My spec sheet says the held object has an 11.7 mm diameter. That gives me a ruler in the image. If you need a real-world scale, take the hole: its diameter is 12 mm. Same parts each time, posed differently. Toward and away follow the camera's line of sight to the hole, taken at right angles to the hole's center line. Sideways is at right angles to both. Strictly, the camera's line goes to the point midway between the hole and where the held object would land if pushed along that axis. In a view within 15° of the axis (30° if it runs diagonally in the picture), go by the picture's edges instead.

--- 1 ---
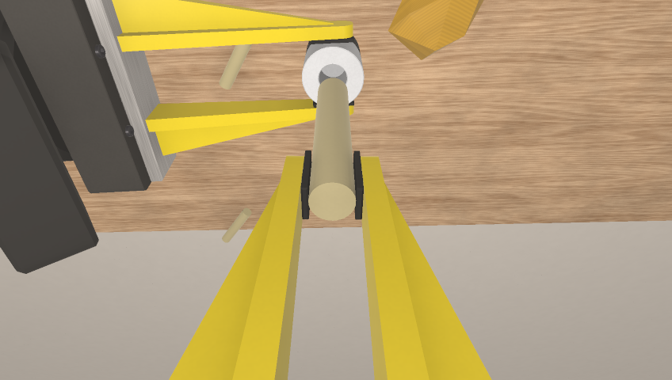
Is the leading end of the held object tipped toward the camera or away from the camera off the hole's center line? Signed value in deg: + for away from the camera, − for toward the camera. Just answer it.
0
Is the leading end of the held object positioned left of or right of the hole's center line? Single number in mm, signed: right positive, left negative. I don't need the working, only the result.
0.0
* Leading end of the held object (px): (332, 92)
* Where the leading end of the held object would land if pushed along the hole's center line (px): (332, 79)

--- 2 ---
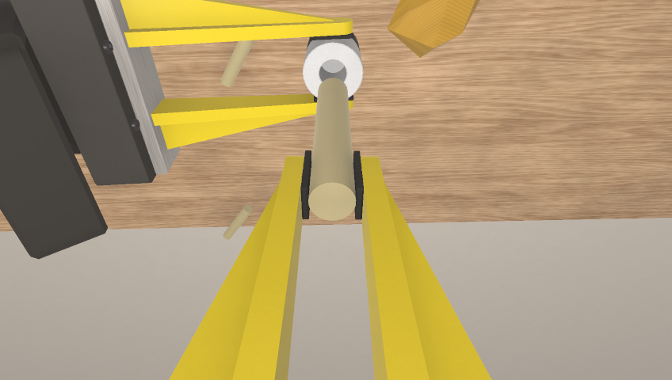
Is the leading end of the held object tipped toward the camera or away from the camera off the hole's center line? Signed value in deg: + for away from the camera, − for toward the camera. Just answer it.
0
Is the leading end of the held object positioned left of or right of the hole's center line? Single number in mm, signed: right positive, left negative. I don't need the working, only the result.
0.0
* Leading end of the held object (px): (332, 92)
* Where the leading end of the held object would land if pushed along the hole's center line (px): (333, 73)

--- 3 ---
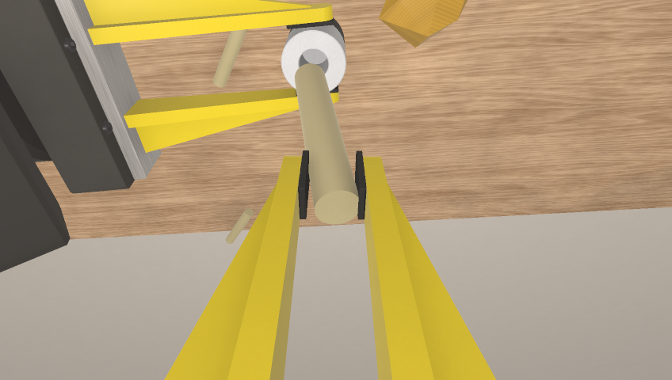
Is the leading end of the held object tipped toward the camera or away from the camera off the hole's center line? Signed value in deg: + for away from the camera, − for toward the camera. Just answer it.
-5
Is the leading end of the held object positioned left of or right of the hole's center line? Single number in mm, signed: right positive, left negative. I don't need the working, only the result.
-0.7
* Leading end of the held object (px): (309, 78)
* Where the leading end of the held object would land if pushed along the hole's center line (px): (311, 67)

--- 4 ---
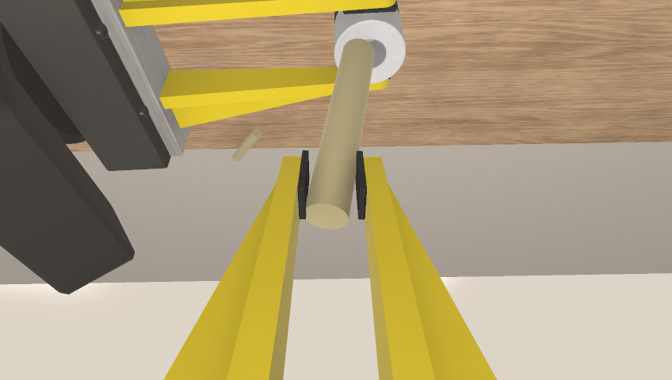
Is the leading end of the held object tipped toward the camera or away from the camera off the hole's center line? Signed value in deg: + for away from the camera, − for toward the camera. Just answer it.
-1
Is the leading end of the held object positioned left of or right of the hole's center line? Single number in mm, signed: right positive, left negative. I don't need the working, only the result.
-4.1
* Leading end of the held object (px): (358, 53)
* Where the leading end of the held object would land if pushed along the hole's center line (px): (358, 50)

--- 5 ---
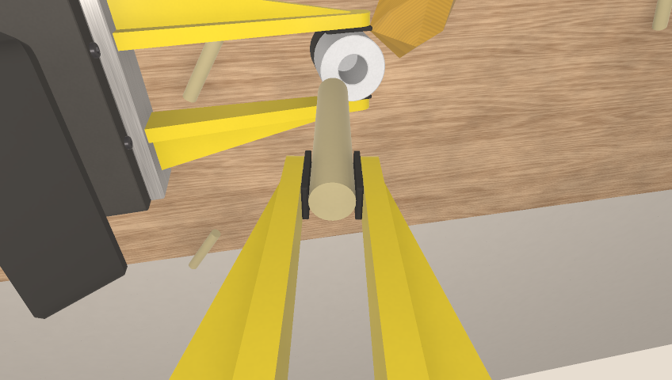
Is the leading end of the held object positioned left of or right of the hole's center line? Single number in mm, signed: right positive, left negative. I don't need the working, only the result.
-11.4
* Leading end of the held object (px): (332, 92)
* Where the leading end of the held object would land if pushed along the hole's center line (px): (330, 87)

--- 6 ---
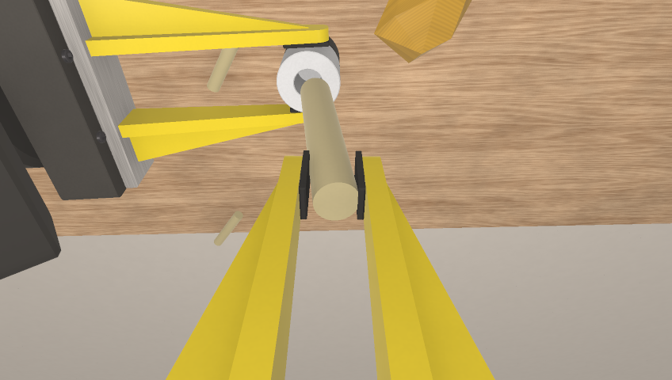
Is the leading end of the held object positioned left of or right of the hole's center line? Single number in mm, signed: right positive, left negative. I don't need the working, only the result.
3.2
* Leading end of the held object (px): (315, 92)
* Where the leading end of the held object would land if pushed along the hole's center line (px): (316, 82)

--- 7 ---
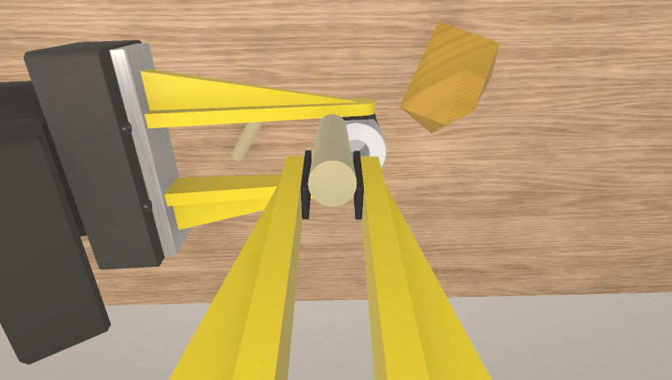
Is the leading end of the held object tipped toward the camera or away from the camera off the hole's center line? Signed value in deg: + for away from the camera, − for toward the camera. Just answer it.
6
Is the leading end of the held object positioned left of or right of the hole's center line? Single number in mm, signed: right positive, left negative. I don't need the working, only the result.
-8.8
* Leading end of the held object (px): (332, 128)
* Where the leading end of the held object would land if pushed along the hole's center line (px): (332, 128)

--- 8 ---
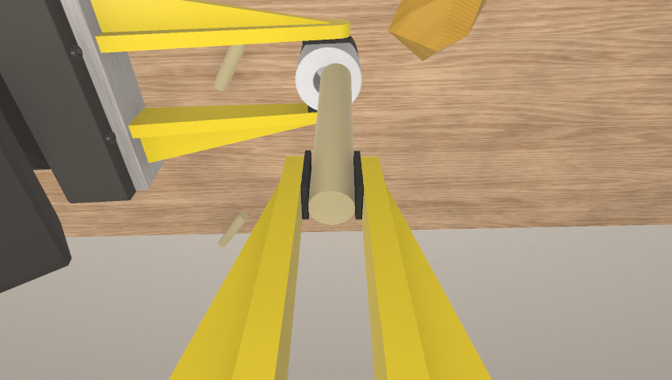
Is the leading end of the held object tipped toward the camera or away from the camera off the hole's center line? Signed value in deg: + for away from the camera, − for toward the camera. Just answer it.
-6
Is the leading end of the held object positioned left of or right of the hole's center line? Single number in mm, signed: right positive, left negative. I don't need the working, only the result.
2.9
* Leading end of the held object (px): (335, 78)
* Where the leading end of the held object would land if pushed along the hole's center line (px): (335, 74)
